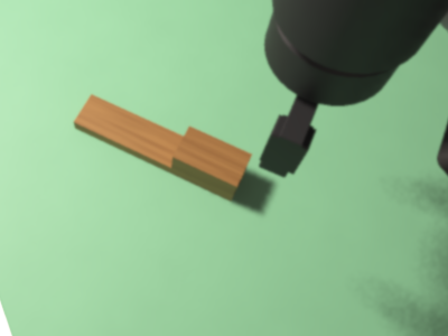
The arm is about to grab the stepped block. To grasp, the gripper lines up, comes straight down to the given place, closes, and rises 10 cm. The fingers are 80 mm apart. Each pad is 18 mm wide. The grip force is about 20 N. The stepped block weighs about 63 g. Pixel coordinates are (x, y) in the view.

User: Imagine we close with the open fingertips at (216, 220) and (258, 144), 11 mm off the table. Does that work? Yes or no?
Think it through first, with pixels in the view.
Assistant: Way in: clear.
The fingers overlap it by 25 mm from their tips.
Width at the pads: 32 mm
Once gripped, the pads press on it head-on.
Weight: about 63 g
Center of mass: (179, 152), 54 mm horizontally from the middle of where it's gripped
The pads can hold that.
Answer: Yes
